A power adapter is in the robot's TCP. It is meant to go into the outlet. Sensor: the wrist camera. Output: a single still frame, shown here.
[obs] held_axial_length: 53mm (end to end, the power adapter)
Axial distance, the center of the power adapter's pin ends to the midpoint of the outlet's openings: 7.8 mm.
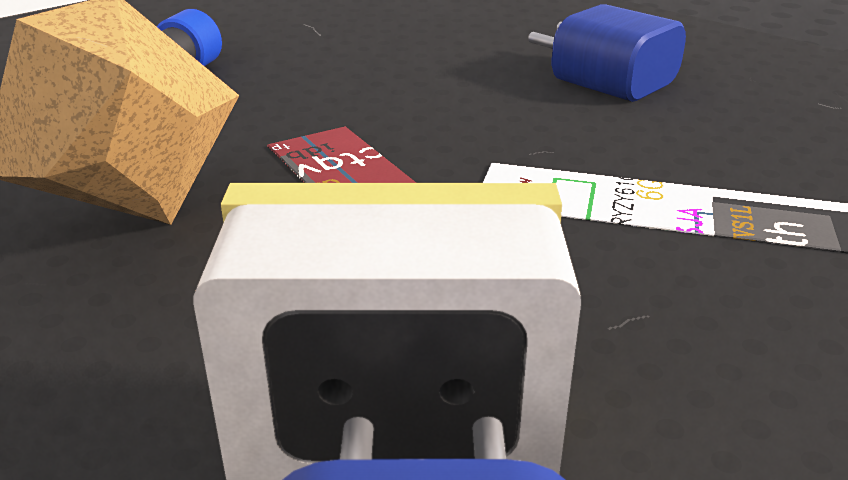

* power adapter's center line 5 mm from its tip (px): x=423, y=450
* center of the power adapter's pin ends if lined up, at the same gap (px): x=394, y=428
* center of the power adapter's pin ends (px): x=423, y=425
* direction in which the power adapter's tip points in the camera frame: [0.00, -0.53, 0.85]
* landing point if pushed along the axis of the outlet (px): x=423, y=389

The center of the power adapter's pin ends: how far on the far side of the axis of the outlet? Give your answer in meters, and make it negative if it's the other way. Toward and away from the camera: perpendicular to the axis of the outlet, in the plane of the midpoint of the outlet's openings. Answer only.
-0.0007

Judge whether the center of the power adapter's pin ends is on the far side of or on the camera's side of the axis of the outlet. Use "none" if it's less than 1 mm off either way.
none

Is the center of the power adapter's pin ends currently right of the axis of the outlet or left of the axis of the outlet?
right

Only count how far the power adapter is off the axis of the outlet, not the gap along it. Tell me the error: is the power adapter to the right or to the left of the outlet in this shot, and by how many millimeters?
To the right, 4.2 millimeters
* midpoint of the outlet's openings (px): x=396, y=392
